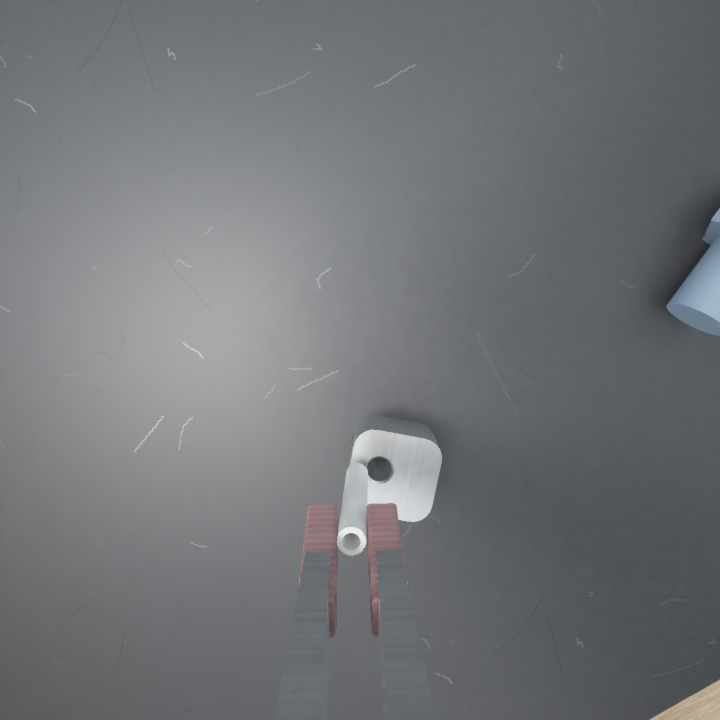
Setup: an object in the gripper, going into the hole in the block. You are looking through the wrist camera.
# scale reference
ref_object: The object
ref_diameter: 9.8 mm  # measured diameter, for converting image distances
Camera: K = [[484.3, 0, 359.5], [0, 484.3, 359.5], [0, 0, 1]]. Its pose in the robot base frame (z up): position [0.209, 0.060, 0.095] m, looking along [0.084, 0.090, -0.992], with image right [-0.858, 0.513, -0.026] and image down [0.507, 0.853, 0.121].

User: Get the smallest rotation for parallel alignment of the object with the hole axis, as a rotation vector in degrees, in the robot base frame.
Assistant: [0, 0, 0]
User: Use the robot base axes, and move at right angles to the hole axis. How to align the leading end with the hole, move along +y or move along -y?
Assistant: +y
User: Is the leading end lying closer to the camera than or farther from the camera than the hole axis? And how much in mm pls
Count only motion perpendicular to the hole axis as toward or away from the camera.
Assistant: Farther, 0.4 mm
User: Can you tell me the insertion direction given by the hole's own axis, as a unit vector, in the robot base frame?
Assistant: [0.00, 0.00, -1.00]
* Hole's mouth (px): [379, 470]
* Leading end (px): [357, 473]
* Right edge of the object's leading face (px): [368, 473]
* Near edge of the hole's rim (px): [379, 457]
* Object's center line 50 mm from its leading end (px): [352, 524]
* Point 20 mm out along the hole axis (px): [380, 486]
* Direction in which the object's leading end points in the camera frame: [0.03, -0.13, 0.99]
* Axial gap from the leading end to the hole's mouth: 4.3 mm
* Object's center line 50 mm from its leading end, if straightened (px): [352, 524]
